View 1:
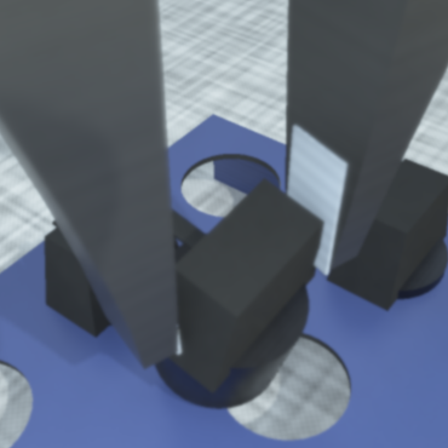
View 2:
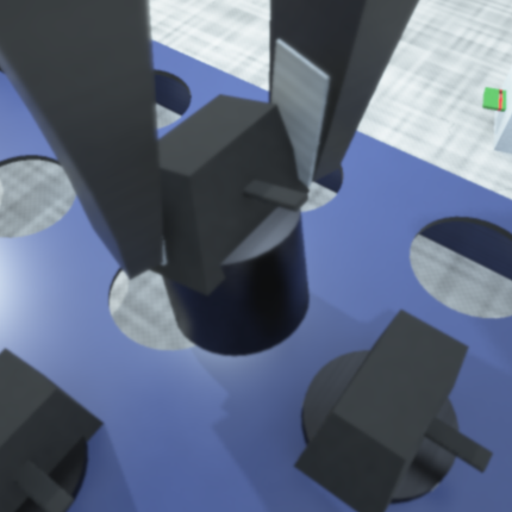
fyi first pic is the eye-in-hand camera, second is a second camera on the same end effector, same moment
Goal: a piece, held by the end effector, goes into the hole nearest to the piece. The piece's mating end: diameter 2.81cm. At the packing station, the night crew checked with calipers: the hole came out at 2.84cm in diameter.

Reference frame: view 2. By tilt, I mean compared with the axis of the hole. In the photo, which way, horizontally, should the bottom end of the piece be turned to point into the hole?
Left

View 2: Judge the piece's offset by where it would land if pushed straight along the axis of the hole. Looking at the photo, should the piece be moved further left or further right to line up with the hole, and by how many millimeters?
Further left, 14.7 mm

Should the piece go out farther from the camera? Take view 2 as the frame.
Yes

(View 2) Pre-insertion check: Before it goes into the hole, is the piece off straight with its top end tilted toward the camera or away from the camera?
Its top end is tilted 13° away from the camera.

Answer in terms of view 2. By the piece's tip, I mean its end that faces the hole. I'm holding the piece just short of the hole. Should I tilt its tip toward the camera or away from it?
Away from the camera.
